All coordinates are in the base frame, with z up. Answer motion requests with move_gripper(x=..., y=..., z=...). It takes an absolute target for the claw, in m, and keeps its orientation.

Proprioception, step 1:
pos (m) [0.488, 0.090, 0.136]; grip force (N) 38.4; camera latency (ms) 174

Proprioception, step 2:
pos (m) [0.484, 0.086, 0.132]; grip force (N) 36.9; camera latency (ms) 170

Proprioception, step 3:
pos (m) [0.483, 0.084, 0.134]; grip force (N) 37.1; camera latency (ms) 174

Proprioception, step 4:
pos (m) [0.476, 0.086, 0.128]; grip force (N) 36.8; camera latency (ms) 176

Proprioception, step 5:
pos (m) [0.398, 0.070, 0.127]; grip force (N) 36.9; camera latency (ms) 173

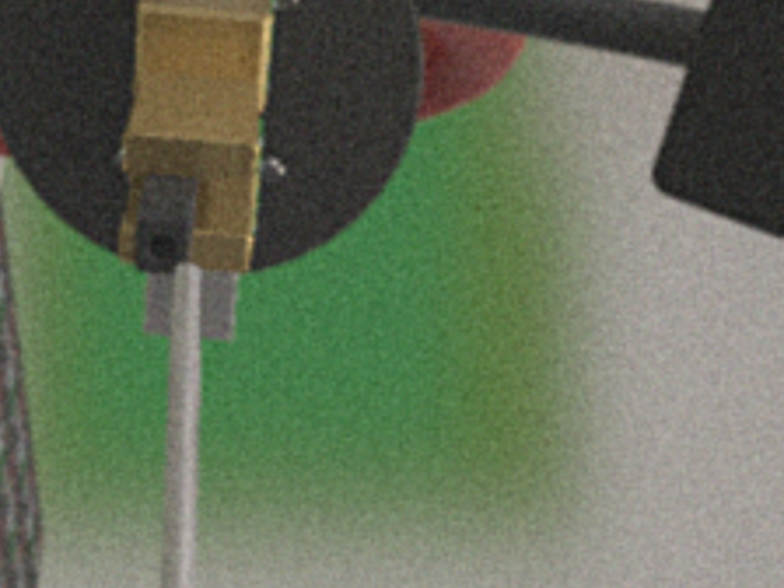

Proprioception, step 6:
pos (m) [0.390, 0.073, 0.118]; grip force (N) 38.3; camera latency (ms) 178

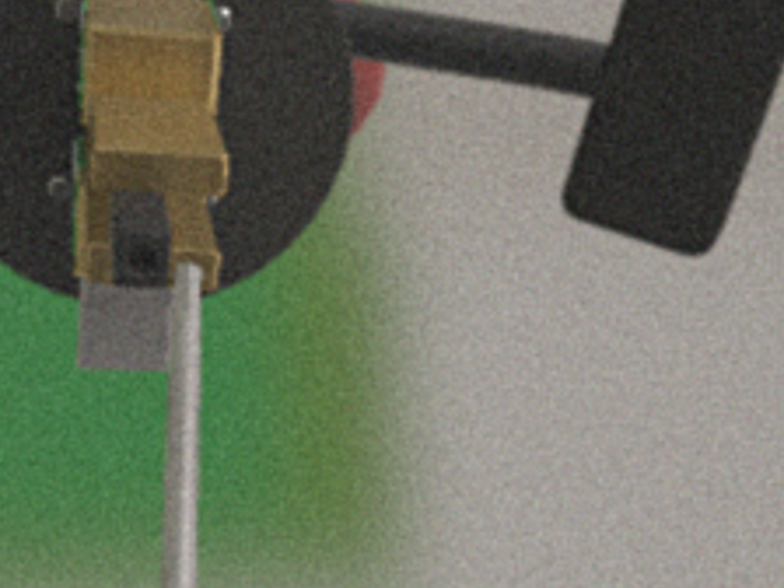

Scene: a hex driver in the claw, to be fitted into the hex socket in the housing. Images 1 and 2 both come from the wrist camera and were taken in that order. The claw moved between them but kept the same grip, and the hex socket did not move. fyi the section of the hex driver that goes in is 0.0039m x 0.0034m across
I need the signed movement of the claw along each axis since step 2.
[-0.094, -0.013, -0.014]

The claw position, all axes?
[0.390, 0.073, 0.118]
